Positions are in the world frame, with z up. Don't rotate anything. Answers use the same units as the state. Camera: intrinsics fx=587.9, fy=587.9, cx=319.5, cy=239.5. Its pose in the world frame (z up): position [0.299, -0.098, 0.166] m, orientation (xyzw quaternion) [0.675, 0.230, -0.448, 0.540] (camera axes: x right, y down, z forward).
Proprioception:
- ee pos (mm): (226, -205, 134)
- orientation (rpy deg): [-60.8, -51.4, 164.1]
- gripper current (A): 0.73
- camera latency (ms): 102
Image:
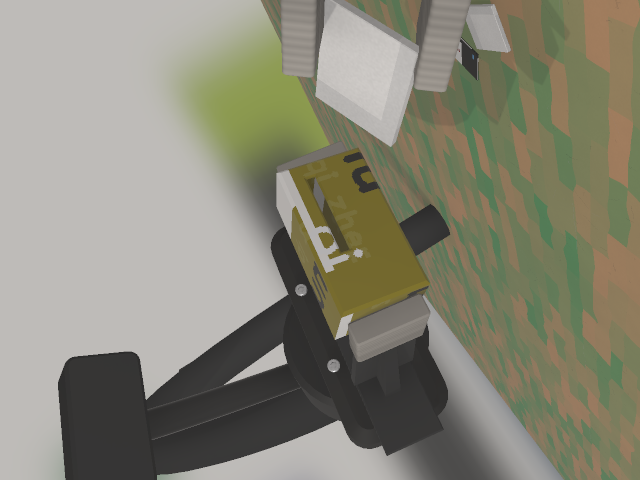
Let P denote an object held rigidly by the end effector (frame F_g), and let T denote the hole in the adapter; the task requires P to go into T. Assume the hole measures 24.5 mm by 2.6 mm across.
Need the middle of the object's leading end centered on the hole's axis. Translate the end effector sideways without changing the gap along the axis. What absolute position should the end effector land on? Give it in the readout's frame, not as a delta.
(236, -202, 145)
